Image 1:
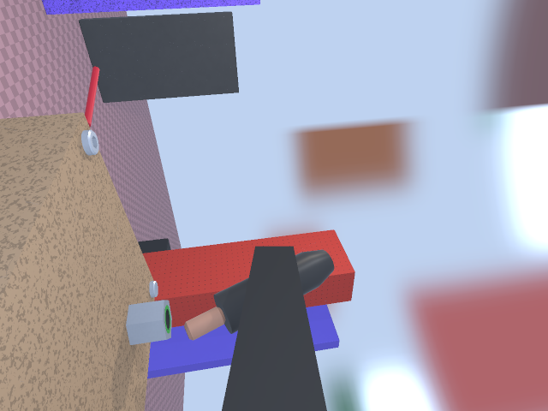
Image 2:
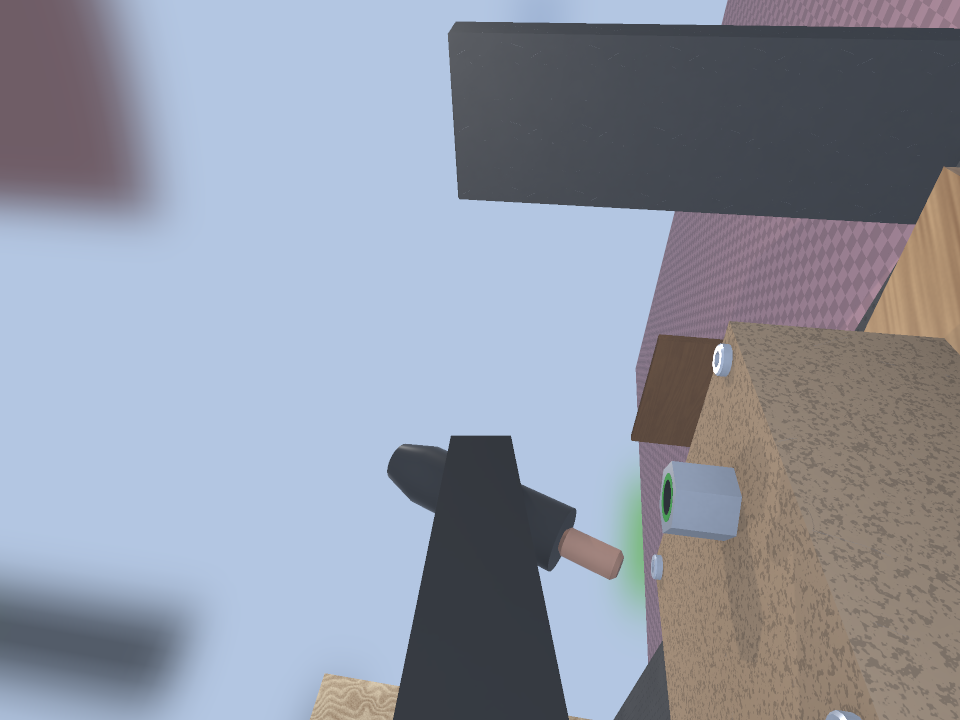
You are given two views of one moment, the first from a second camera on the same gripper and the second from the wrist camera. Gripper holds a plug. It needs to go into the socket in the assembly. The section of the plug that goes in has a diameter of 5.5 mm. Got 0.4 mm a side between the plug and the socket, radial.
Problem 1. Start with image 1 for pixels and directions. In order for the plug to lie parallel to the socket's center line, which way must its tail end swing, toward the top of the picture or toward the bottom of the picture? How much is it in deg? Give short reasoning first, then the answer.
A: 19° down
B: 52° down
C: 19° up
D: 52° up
Tip at (186, 332)
30 mm back along its center line: (278, 285)
If it were straight, that would be at (292, 316)
The difference has a component of 33.2 px toward the top of the picture
At about 3.46 px/mm, that's 33.2 / 3.46 = 9.6 mm
Its tail end leans asin(9.6 / 30) = 19° that way, so its tip points toward the bottom of the picture
So: A
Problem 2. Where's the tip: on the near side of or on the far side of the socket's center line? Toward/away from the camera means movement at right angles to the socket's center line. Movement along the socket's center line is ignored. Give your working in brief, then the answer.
Image 1: tip at (186, 332), socket at (167, 319)
Image 2: tip at (620, 567), socket at (667, 497)
Let g be the gap along the axis, d the offset away from image 1's camera, and s the offset downward in image 1
s ≈ 4.5 mm
In image 1 it looks 4.8 mm out along the axis: 0.98 g + 0.2 d = 4.8
In image 2 it looks 13.0 mm across the axis (down is positive): -0.95 d + 0.32 s = 13.0
Solving: g = 7.4 mm, d = -12.2 mm
So: near side
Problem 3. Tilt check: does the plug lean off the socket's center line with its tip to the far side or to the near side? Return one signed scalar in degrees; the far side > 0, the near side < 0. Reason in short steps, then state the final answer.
If it were straight, the plug would be seen about 81° from end-on
It's seen about 92° from end-on
Its tail end leans 92 - 81 = 11° to the far side, so its tip points to the near side
So: -11
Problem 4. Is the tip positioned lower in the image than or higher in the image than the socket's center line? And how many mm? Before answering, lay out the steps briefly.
Tip at (186, 332), socket at (167, 319)
Gap along the axis ≈ 7.4 mm
Pushed straight in, it lands at (159, 336)
Its miss has a component of 16.1 px toward the bottom of the picture
Scale that way ≈ 3.56 px/mm
Offset = 16.1 / 3.56 = 4.5 mm
So: lower, 4.5 mm
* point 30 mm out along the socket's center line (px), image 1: (262, 305)
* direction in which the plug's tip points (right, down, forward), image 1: [-0.86, 0.35, -0.38]
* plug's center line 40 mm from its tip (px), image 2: (432, 477)
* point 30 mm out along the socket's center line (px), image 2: (500, 477)
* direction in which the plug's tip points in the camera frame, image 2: [0.86, 0.32, -0.41]
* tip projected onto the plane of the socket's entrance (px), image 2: (663, 573)
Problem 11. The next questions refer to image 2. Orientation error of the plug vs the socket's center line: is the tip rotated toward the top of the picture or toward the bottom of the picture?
down
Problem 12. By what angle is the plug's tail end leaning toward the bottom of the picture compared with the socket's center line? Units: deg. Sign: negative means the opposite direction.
-17
